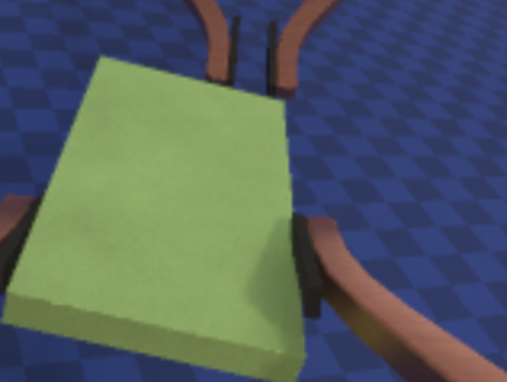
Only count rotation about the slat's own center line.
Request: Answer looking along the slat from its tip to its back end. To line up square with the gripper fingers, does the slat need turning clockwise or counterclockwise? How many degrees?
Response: 11.1° clockwise
